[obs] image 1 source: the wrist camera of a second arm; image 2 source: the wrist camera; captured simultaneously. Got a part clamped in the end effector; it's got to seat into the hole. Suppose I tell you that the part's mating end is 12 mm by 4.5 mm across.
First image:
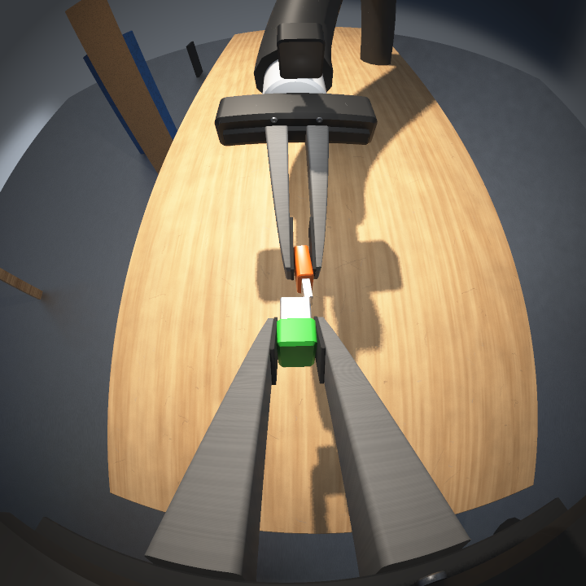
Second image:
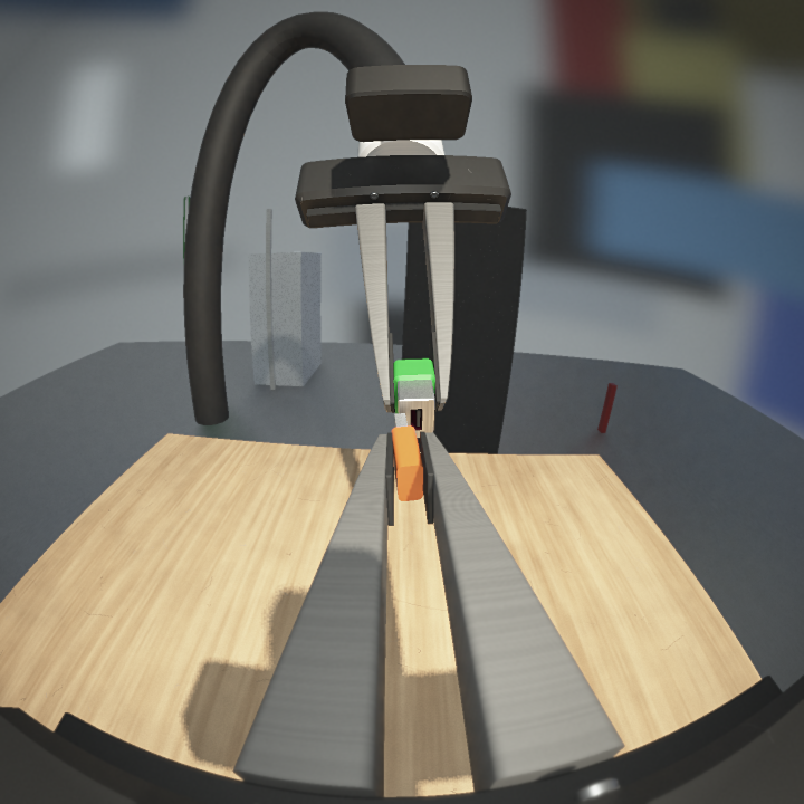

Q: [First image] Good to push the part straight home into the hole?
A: Not yet. Swing the part's tail end 4° right and 7° to the far side, pivoting on its tip. Move the part 7.0 mm left and 0.7 mm to the far side. Then push it straight in.
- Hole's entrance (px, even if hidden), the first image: (295, 309)
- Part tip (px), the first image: (308, 303)
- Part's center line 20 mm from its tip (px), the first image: (303, 273)
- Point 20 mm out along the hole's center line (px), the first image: (294, 281)
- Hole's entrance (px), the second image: (416, 419)
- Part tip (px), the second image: (400, 424)
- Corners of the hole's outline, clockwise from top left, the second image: (410, 409), (422, 408), (422, 430), (410, 430)
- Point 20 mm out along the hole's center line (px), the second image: (419, 455)
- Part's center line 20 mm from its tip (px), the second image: (405, 457)
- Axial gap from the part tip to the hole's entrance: 3.6 mm
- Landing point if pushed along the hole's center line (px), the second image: (399, 418)
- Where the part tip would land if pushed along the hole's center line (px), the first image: (308, 308)
